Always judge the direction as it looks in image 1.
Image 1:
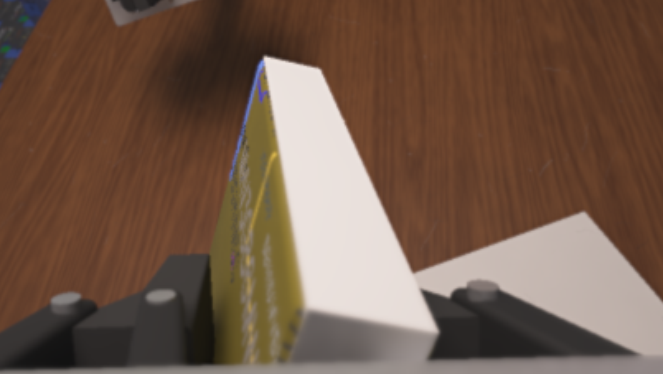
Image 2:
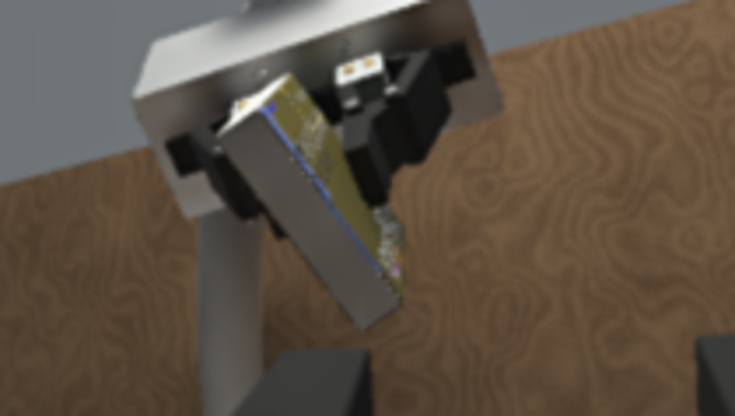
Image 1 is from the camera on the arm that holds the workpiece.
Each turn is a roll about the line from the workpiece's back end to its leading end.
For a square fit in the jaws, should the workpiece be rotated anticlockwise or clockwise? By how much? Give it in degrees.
anticlockwise, 17°

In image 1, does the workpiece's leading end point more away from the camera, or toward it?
away
